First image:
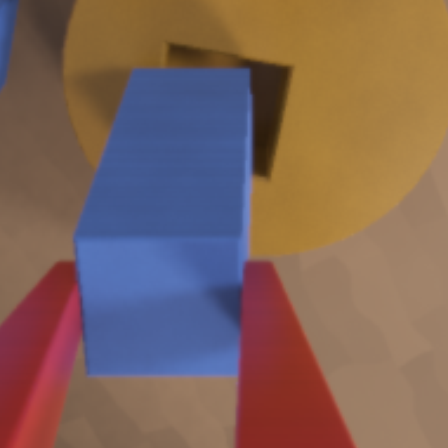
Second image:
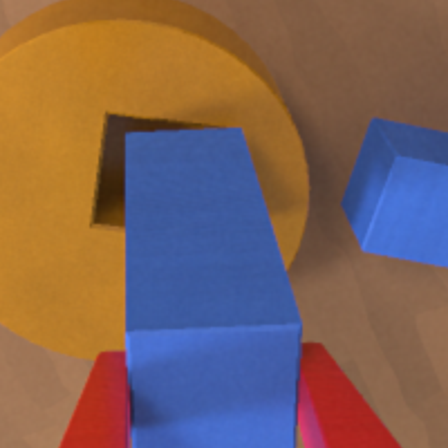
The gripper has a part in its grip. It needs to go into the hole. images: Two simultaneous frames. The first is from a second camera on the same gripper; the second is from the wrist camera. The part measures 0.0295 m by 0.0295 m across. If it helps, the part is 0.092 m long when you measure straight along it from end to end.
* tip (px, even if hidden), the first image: (193, 121)
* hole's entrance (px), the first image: (218, 114)
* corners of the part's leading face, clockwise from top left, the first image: (136, 70), (247, 70), (248, 171), (142, 171)
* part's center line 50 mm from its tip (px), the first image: (179, 207)
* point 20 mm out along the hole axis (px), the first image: (214, 144)
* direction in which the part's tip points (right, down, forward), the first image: [0.00, -0.45, 0.89]
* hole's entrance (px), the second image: (160, 179)
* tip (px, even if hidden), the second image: (184, 182)
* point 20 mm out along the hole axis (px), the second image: (163, 212)
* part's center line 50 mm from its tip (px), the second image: (197, 278)
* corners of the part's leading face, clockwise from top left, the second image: (128, 134), (238, 129), (237, 227), (133, 232)
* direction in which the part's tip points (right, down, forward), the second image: [-0.01, -0.48, 0.88]
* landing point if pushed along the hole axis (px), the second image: (183, 176)
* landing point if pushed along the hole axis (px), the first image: (194, 116)
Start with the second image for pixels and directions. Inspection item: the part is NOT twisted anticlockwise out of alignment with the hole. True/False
False
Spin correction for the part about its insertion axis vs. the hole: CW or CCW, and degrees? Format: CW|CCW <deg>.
CW 11
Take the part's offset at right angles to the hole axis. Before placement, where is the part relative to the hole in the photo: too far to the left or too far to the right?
It's too far to the right.
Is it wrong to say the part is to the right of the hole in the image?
No
